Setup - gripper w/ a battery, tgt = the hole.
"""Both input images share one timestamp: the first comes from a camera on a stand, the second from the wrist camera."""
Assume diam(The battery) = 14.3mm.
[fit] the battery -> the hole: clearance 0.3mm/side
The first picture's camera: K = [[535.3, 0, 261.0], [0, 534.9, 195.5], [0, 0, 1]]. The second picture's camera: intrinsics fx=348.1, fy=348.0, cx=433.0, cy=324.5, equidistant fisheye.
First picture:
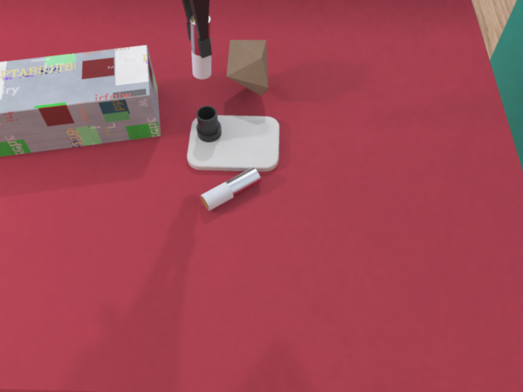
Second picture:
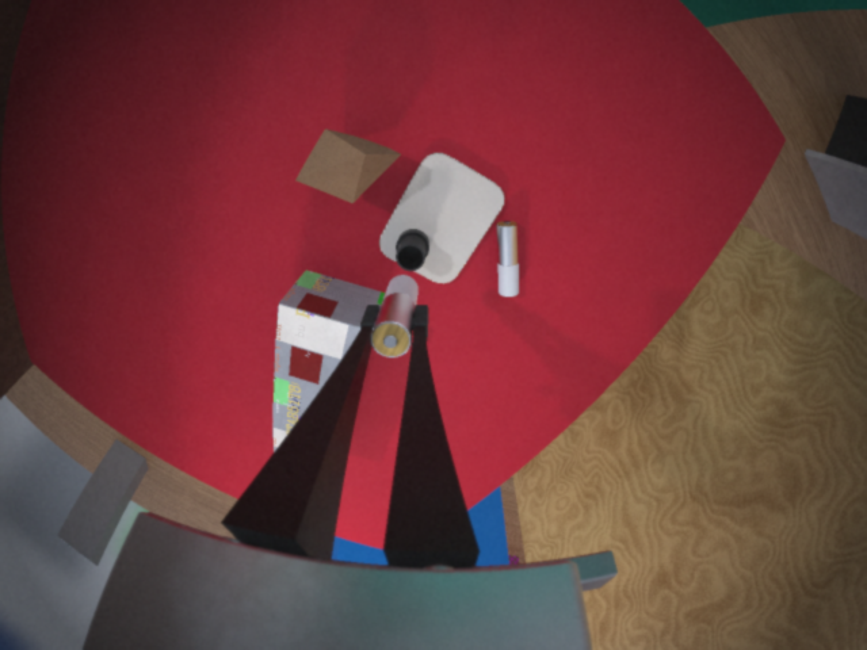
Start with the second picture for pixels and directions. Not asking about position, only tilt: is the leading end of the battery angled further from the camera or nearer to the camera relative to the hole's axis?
Further
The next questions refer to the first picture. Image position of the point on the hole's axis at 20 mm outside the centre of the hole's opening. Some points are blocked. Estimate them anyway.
[204, 96]
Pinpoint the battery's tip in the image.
[202, 73]
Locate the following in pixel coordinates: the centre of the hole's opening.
[206, 113]
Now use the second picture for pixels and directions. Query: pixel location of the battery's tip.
[403, 289]
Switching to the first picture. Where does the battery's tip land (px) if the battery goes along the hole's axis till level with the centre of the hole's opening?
[207, 112]
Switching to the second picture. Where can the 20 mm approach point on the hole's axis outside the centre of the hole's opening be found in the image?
[407, 270]
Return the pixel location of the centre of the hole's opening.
[410, 257]
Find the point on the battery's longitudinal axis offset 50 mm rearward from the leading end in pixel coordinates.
[390, 340]
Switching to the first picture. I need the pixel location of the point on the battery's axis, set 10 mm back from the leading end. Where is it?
[201, 63]
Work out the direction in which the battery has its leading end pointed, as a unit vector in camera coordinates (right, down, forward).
[-0.07, 0.58, 0.82]
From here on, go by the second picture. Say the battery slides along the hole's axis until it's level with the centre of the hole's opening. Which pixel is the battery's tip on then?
[410, 256]
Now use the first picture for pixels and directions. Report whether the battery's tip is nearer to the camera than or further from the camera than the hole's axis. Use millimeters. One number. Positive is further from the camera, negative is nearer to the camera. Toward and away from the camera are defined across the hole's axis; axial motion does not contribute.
0.3
